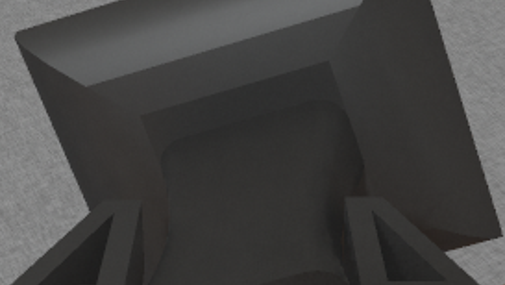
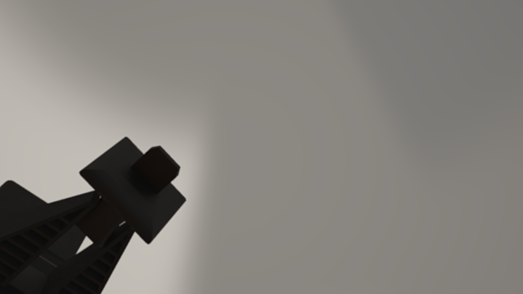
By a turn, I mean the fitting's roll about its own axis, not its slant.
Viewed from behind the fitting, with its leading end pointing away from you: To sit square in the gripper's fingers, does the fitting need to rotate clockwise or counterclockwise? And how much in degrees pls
Clockwise, 19 deg
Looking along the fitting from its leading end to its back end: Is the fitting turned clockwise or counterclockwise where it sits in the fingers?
Clockwise
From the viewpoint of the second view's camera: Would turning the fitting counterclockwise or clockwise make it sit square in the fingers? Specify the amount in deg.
Counterclockwise, 19 deg
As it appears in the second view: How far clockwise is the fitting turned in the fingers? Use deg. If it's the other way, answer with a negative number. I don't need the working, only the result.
19
